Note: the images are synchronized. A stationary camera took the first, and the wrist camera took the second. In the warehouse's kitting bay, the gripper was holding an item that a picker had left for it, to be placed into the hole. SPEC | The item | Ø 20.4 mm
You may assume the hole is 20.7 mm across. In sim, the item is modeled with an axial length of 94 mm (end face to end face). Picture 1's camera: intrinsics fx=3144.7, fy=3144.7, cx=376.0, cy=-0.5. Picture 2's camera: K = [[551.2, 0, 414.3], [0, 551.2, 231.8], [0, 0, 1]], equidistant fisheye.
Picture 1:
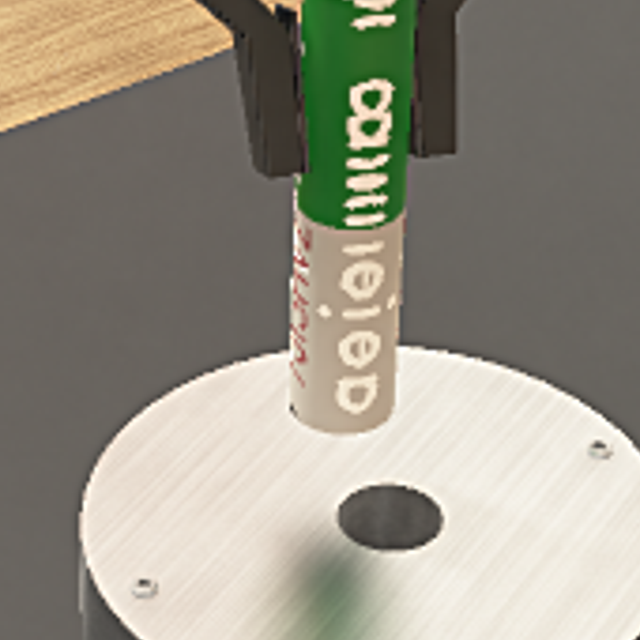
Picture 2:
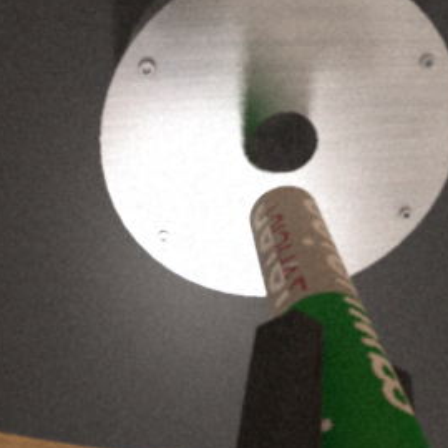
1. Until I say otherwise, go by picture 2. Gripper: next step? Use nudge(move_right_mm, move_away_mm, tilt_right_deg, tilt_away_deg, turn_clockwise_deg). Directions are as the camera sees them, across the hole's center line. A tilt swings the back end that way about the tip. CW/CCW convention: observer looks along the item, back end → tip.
nudge(7.6, -11.8, 0, 0, 0)
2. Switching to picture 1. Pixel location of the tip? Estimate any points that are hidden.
[341, 402]
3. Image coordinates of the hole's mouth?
[390, 517]
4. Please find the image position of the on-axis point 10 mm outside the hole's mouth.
[392, 476]
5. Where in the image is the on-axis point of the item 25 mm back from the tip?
[346, 295]
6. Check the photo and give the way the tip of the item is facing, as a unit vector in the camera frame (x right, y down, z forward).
[-0.04, 0.87, 0.49]
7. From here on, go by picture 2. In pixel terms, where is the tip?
[283, 216]
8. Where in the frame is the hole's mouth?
[285, 143]
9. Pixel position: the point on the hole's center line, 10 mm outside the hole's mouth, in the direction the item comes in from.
[290, 157]
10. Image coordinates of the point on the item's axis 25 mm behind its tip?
[301, 269]
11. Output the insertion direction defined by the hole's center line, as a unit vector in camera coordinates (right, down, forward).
[-0.36, -0.54, 0.76]
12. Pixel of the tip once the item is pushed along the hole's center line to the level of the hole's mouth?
[273, 183]
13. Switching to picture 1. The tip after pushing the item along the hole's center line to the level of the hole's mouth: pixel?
[337, 484]
